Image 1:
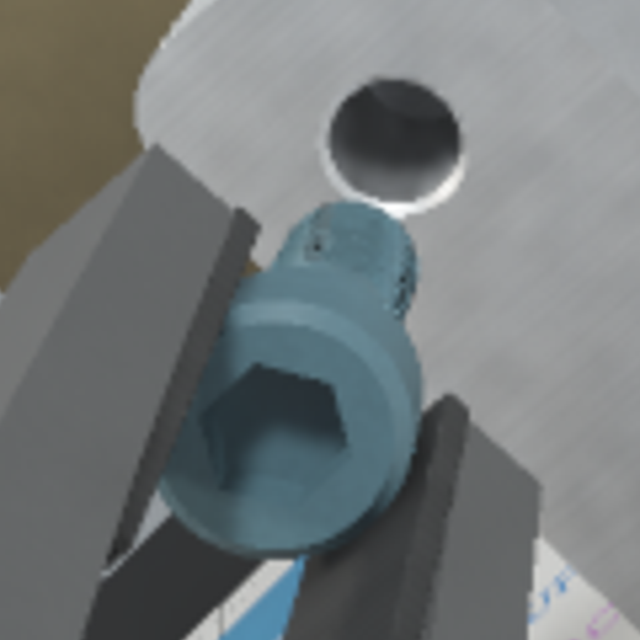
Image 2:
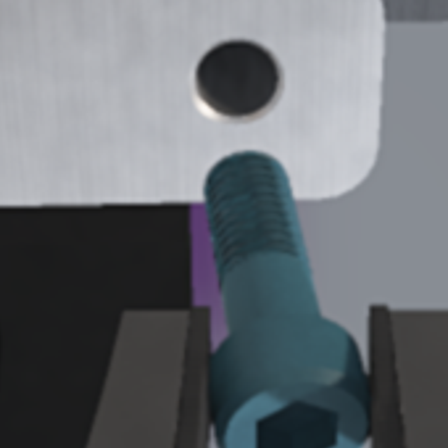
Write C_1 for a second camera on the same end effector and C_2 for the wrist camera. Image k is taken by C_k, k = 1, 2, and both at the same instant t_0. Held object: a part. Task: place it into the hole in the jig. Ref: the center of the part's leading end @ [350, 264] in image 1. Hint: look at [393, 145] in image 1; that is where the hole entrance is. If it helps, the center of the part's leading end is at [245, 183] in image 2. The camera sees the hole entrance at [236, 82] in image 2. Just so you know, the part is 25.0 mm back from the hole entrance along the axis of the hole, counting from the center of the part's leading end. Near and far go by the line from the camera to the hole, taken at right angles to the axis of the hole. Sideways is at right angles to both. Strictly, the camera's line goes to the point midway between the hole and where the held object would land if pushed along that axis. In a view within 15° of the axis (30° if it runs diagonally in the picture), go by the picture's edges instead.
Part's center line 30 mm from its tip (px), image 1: [295, 390]
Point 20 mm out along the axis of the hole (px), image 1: [360, 238]
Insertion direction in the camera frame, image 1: [-0.04, -0.27, 0.96]
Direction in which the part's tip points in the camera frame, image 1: [-0.07, -0.13, 0.99]
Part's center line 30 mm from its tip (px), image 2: [283, 368]
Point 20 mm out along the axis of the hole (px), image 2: [243, 161]
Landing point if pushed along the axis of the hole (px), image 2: [237, 82]
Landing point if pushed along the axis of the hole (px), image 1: [393, 144]
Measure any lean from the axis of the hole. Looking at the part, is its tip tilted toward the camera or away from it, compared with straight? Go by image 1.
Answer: away
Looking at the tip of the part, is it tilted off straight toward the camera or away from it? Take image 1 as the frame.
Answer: Away
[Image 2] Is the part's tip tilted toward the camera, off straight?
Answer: Yes.
